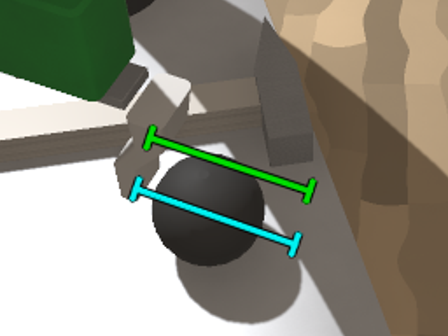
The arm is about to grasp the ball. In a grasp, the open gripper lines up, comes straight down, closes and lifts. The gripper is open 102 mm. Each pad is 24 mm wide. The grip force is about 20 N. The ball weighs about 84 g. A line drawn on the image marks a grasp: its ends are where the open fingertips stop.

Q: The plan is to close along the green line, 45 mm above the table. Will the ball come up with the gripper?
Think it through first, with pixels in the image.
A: Open fingertips: (149, 137) and (309, 191)
Way in: clear.
The fingers overlap it by 16 mm from their tips.
They meet a corner or a slope.
That's too steep for friction to hold.
Answer: No.
